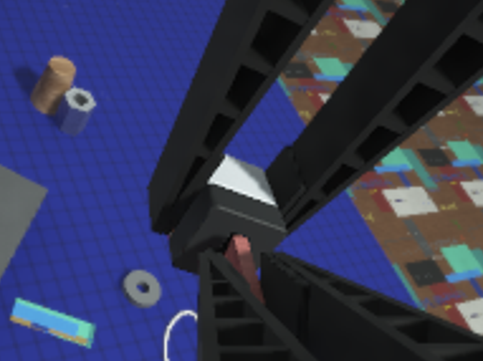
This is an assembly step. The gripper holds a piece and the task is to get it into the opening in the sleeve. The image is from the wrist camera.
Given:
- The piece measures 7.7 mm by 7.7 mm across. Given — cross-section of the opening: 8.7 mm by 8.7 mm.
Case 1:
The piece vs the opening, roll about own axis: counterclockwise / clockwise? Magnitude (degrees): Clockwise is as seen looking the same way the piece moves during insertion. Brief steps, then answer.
Across its tip, its midline runs from [216, 246] to [251, 251]
Matched to the opening, that would run from [218, 243] to [249, 254]
So it's rolled about 13° counterclockwise
Final answer: 13° counterclockwise

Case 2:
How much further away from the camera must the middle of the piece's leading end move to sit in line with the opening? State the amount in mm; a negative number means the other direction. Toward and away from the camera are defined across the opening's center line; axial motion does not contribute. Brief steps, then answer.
Tip at [233, 249], opening at [229, 250]
Gap along the axis ≈ 2.6 mm
Pushed straight in, it lands at [231, 241]
Its miss has a component of 8.1 px closer to the camera
Scale that way ≈ 3.37 px/mm
Offset = 8.1 / 3.37 = 2.4 mm
Final answer: 2.4

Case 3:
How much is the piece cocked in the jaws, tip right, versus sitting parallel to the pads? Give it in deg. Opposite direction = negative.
0

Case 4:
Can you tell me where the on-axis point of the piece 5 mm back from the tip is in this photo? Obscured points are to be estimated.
[237, 265]

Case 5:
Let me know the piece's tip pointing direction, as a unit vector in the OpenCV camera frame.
[-0.03, -0.66, 0.75]

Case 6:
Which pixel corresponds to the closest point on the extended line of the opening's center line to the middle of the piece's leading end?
[231, 258]
